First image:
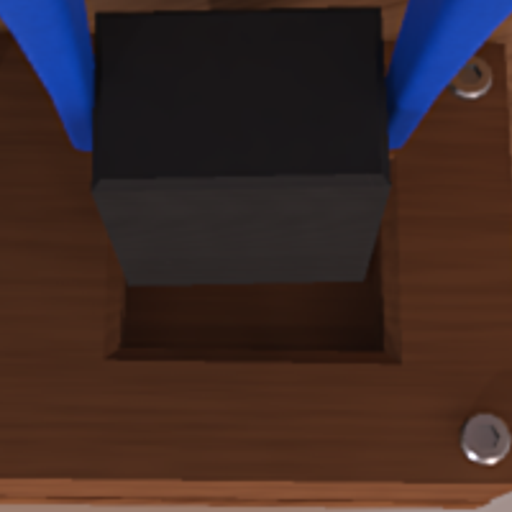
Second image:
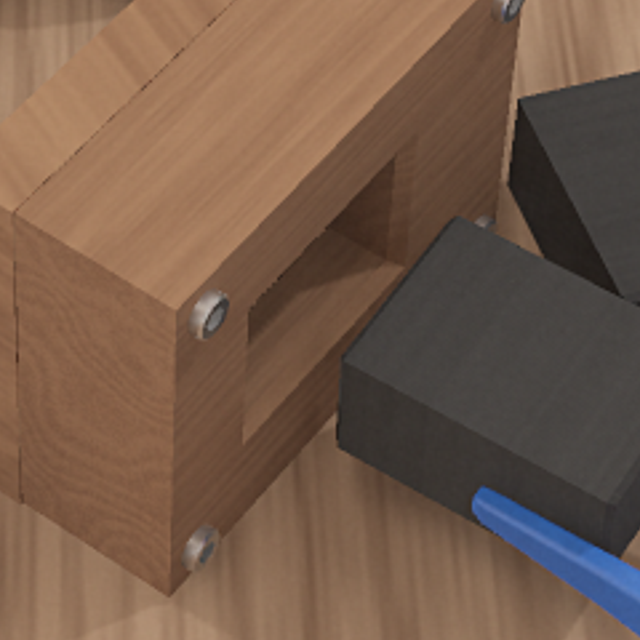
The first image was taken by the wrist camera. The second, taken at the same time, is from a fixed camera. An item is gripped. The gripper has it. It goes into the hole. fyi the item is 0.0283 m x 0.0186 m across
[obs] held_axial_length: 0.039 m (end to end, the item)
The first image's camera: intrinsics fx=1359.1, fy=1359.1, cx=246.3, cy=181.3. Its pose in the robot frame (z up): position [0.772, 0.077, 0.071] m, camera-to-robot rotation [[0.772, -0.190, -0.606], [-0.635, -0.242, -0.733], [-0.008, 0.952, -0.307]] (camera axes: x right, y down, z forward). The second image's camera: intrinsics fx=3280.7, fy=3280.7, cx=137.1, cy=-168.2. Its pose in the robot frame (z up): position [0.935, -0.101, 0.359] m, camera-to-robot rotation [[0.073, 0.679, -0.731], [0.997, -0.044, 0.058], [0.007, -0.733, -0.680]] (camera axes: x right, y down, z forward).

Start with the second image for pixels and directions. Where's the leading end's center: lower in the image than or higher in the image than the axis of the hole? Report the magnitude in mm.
Lower, 0.5 mm
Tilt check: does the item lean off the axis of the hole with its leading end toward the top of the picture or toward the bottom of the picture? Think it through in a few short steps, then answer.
Leading end at (392, 327)
30 mm back along its center line: (595, 435)
If it were straight, that would be at (589, 443)
The difference has a component of 9.5 px toward the top of the picture
At about 7.98 px/mm, that's 9.5 / 7.98 = 1.2 mm
Its back end leans asin(1.2 / 30) = 2° that way, so its leading end points toward the bottom of the picture
Final answer: Down
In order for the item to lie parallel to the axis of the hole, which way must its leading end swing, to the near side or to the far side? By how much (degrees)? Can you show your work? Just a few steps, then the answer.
If it were straight, the item would be seen about 72° from end-on
It's seen about 73° from end-on
Its back end leans 73 - 72 = 1° to the far side, so its leading end points to the near side
Final answer: Far side, 1°
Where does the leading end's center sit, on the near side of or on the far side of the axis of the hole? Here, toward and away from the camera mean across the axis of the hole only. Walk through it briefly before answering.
The second image: leading end at (392, 327), hole at (330, 287)
The first image: leading end at (244, 211), hole at (253, 254)
Let g be the gap along the axis, d the offset away from the second image's camera, and s the offset downward in the second image
s ≈ 0.5 mm
In the second image it looks 9.5 mm out along the axis: 0.94 g + 0.33 d = 9.5
In the first image it looks -2.0 mm across the axis (right is positive): -0.69 d + 0.72 s = -2.0
Solving: g = 8.9 mm, d = 3.4 mm
Final answer: Far side
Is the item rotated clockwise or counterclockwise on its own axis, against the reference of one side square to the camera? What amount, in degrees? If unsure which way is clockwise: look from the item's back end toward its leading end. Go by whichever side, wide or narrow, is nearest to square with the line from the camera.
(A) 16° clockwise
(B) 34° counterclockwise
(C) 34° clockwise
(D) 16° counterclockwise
C
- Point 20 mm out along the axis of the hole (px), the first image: (261, 209)
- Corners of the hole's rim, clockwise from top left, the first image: (125, 162), (382, 167), (386, 349), (118, 345)
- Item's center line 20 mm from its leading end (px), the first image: (242, 158)
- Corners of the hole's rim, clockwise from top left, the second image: (409, 148), (397, 267), (251, 427), (257, 308)
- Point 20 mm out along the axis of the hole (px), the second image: (459, 362)
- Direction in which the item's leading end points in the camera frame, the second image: [-0.82, -0.39, 0.41]
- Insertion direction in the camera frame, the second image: [-0.79, -0.42, 0.44]
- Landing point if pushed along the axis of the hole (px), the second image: (336, 294)
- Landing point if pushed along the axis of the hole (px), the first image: (242, 231)
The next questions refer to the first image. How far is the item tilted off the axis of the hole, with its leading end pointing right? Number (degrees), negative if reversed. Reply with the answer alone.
+3
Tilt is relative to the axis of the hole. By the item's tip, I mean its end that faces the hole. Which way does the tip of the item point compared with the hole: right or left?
Right
